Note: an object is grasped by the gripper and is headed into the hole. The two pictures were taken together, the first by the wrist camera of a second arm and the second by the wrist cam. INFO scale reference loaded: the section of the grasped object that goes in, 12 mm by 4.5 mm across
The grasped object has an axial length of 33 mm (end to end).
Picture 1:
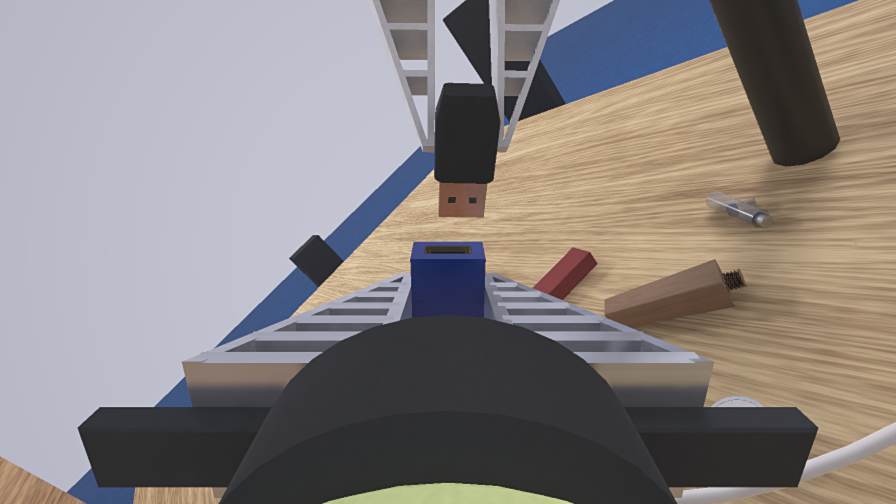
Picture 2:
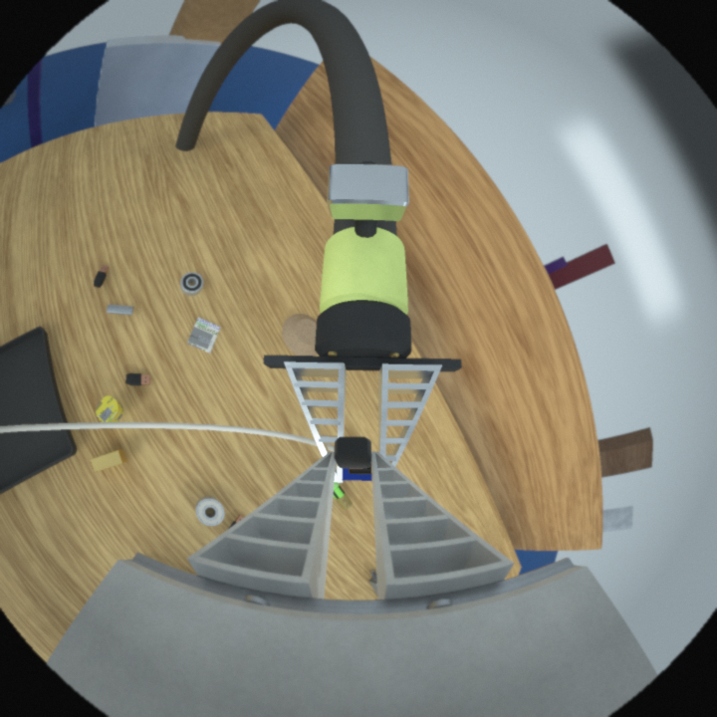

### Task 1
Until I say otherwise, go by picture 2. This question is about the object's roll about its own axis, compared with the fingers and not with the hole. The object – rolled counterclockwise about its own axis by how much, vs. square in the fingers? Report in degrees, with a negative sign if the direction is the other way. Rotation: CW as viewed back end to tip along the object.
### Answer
0
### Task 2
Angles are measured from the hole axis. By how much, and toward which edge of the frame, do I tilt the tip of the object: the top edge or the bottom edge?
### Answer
19° toward the top edge
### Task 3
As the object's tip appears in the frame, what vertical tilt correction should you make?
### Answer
Tip tilted up
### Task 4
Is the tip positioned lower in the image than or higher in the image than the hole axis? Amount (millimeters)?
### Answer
higher, 3.8 mm
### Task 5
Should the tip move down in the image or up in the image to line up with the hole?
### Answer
down
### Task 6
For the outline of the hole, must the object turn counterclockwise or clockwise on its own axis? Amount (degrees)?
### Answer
clockwise, 1°
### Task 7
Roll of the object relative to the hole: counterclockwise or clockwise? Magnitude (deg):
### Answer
counterclockwise, 1°
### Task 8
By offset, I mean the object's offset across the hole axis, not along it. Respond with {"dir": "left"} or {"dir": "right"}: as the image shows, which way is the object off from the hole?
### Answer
{"dir": "left"}
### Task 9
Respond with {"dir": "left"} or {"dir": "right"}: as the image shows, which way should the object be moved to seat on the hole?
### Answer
{"dir": "right"}
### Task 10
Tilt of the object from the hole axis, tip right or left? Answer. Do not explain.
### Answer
right
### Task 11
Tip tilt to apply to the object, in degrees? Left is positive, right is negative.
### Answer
+2°
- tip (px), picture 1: (460, 212)
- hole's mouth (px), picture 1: (447, 249)
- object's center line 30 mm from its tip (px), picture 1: (468, 104)
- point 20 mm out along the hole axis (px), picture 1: (447, 180)
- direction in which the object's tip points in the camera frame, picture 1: [-0.04, 0.75, 0.66]
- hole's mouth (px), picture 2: (361, 468)
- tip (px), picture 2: (355, 464)
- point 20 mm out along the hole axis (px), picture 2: (362, 474)
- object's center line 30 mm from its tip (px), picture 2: (352, 447)
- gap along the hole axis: 12.2 mm
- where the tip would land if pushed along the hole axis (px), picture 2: (355, 461)
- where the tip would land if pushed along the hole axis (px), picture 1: (460, 255)
